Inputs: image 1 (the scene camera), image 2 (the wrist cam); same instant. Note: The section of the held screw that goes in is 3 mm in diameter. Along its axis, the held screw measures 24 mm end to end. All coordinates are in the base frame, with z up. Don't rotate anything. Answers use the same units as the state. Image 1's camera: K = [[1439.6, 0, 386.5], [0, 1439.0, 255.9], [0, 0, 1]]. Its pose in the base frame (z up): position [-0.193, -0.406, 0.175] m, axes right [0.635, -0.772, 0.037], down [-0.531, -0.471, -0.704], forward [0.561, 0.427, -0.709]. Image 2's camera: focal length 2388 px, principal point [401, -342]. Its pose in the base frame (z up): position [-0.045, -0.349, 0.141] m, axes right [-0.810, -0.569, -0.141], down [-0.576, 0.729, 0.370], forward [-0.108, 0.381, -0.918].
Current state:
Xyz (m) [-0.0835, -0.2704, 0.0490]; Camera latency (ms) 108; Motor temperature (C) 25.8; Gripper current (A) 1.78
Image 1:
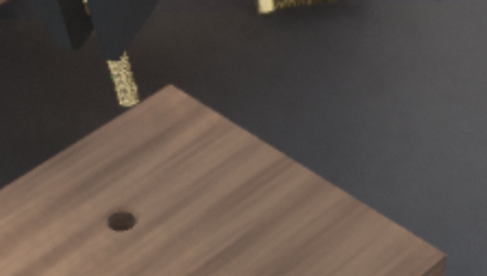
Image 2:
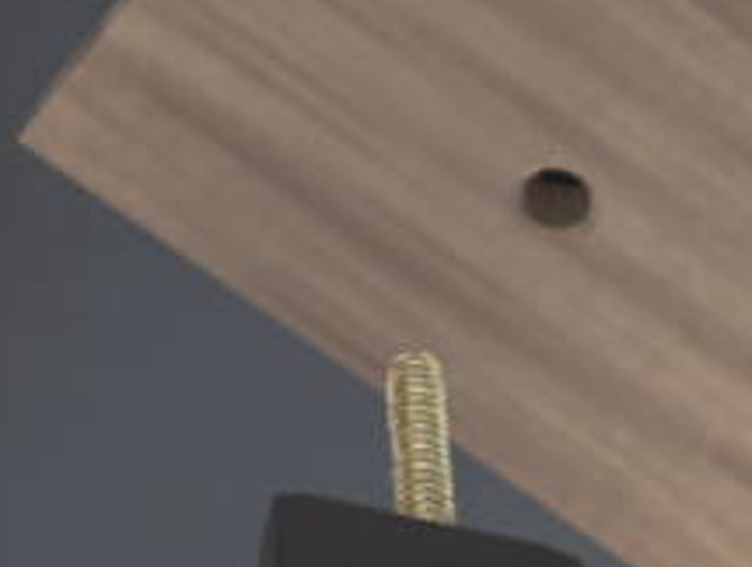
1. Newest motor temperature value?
25.8 C
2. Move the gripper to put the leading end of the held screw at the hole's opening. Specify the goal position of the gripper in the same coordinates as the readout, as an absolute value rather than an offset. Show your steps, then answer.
Now at [-0.0835, -0.2704, 0.0490]
Move by [-0.0062, -0.0022, -0.0192]
x: -0.0835 - 0.0062 = -0.0897
y: -0.2704 - 0.0022 = -0.2726
z: 0.0490 - 0.0192 = 0.0298
So: [-0.0897, -0.2726, 0.0298]
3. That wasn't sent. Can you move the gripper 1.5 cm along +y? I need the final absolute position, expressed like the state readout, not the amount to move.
[-0.0835, -0.2554, 0.0490]
